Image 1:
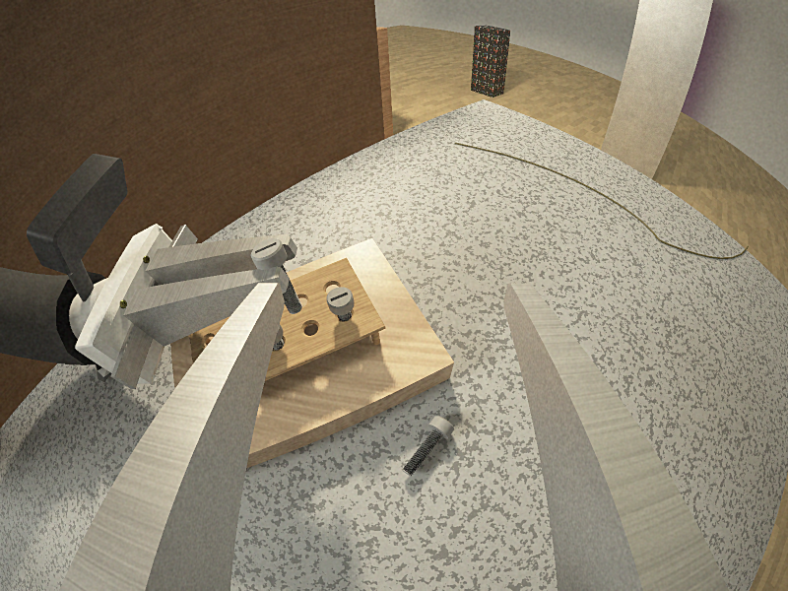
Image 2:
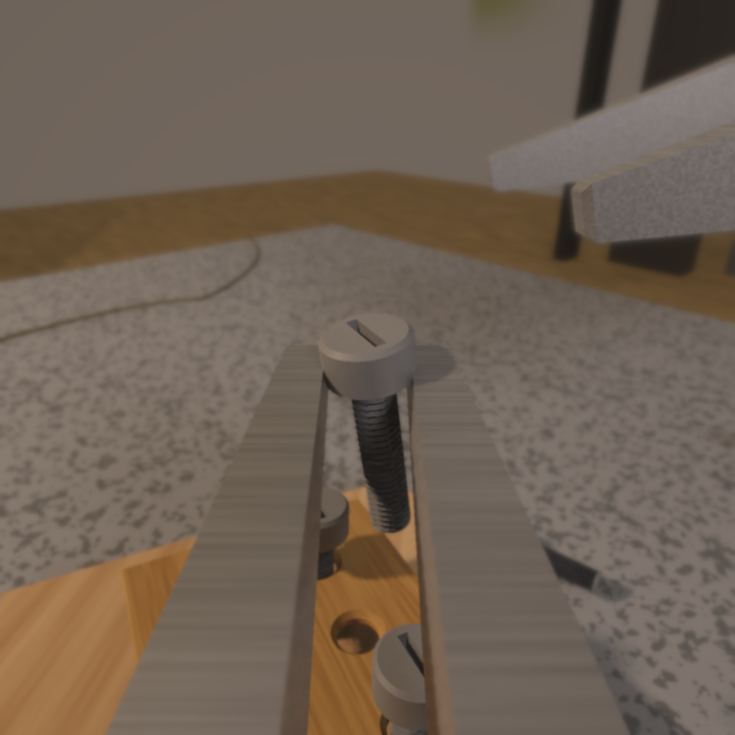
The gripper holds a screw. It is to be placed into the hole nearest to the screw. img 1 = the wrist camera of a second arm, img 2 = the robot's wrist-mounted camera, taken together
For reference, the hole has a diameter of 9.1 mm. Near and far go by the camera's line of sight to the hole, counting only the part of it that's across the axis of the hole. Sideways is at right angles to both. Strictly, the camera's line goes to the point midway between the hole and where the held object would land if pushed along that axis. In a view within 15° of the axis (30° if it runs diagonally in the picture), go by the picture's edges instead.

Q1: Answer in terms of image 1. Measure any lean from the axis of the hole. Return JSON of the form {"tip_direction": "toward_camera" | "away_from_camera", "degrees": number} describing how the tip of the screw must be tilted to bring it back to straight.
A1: {"tip_direction": "away_from_camera", "degrees": 10}
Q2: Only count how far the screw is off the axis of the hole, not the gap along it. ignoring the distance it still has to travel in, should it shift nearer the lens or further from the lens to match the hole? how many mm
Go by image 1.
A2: further from the lens, 5.3 mm
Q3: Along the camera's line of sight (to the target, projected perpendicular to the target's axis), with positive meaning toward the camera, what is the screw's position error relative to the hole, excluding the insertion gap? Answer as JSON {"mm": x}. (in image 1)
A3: {"mm": 5.3}
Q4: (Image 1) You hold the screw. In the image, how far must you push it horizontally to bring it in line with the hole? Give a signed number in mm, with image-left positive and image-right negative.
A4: -2.6 mm
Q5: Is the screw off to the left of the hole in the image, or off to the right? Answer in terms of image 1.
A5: It's off to the left.
